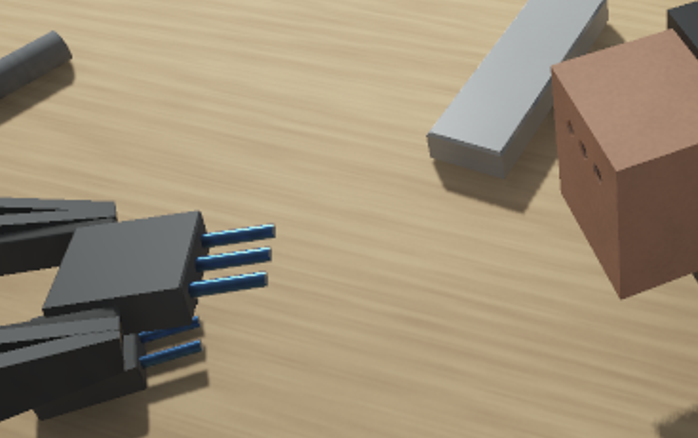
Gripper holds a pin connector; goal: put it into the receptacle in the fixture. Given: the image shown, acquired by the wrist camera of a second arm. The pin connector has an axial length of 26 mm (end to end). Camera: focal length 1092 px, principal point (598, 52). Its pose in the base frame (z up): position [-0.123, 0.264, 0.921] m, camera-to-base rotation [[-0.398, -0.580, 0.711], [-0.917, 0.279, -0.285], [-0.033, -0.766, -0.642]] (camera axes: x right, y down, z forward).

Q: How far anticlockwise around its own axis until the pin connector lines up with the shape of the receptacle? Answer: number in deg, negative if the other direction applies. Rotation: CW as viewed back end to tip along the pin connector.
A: -12
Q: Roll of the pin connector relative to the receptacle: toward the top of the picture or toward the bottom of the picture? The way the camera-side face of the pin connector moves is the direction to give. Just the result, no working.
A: Up
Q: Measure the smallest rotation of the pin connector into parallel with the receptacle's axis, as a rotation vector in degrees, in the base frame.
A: [0, 0, 14]
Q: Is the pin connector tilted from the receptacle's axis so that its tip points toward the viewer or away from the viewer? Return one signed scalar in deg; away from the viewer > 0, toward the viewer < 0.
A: -9
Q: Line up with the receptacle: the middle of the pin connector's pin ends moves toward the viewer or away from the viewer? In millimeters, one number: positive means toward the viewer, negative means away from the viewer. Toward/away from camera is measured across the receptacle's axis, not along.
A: -0.1
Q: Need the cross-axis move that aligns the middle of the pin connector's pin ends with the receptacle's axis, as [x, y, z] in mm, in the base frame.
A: [0.1, 0.0, 0.0]
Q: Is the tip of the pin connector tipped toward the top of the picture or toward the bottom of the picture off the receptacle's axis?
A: Down
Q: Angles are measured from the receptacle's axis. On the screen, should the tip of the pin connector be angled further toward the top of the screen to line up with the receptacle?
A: Yes
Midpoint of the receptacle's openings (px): (583, 150)
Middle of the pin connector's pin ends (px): (270, 253)
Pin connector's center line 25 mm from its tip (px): (73, 283)
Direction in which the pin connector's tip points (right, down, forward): [0.98, -0.13, 0.11]
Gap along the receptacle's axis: 44.8 mm
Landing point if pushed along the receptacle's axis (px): (583, 150)
